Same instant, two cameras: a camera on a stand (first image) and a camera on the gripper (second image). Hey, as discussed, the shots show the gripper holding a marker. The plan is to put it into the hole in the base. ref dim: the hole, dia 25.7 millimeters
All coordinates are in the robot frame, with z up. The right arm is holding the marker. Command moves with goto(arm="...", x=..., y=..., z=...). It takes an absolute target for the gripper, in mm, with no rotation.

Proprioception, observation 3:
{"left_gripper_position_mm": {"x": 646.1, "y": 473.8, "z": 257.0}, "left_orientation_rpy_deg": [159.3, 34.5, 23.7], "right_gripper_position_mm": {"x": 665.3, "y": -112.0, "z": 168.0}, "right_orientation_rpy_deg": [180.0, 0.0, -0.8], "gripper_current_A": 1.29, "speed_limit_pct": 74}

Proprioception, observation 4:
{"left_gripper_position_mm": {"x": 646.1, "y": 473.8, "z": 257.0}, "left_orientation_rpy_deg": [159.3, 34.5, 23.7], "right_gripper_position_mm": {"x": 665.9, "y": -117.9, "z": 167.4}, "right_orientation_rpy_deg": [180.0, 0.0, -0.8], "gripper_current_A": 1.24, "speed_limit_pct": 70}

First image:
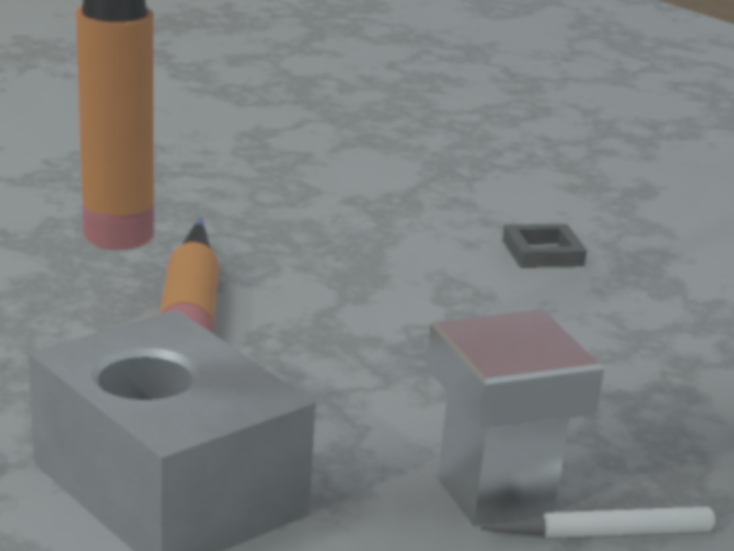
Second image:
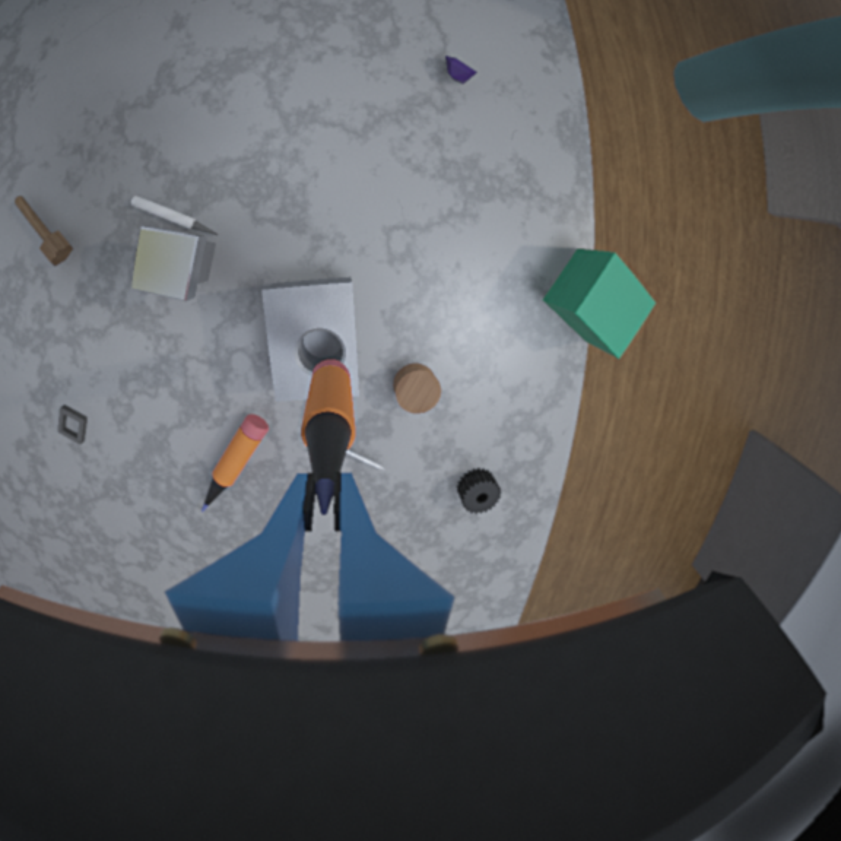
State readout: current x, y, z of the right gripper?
{"x": 665.9, "y": -117.9, "z": 167.4}
